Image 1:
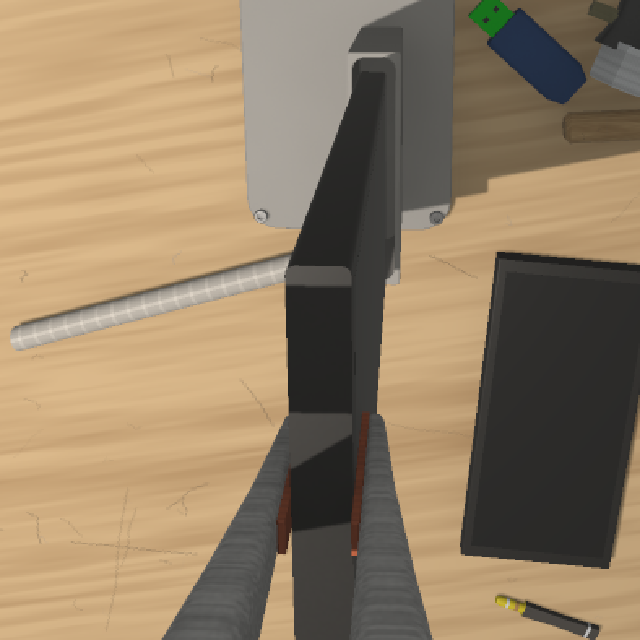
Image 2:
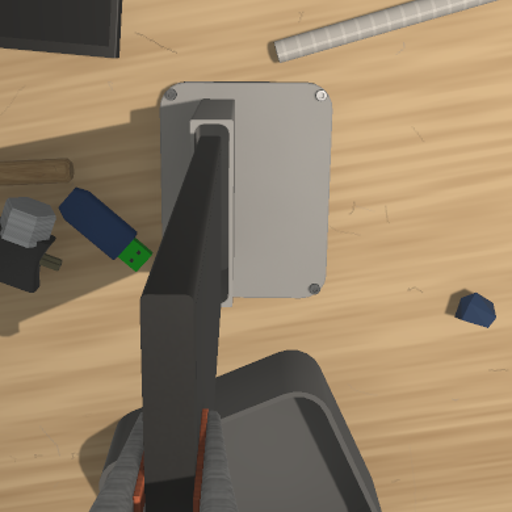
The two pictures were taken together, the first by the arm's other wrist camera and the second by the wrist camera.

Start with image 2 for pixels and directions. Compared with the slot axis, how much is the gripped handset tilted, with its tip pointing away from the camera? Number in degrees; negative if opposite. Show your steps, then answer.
Tip at [210, 225]
50 mm back along its center line: [202, 278]
If it were straight, that would be at [202, 278]
The difference has a component of 0.0 px closer to the camera
At about 3.38 px/mm, that's 0.0 / 3.38 = 0.0 mm
Its rear end leans asin(0.0 / 50) = 0° that way
Answer: 0
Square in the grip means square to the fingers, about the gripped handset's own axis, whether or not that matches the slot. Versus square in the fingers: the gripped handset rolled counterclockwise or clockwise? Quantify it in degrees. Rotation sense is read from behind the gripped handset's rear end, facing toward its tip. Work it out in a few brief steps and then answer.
Across its tip, its midline runs from [199, 224] to [221, 225]
Square in the fingers, that would run from [199, 224] to [221, 225]
So it's rolled about 0°
Answer: 0°
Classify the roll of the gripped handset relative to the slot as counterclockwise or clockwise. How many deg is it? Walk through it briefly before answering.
Across its tip, its midline runs from [199, 224] to [221, 225]
Matched to the slot, that would run from [199, 224] to [221, 225]
So it's rolled about 0°
Answer: 0°
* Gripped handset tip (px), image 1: [372, 182]
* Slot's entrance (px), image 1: [373, 172]
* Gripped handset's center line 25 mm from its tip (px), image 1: [367, 211]
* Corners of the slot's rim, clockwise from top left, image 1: [352, 57], [395, 58], [394, 279], [354, 279]
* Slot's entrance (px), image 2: [211, 216]
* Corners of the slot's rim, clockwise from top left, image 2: [194, 124], [228, 124], [228, 303], [195, 303]
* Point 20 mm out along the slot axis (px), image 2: [209, 233]
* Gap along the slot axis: 10.3 mm
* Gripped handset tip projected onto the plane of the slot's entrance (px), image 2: [211, 216]
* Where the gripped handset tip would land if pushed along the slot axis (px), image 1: [373, 172]
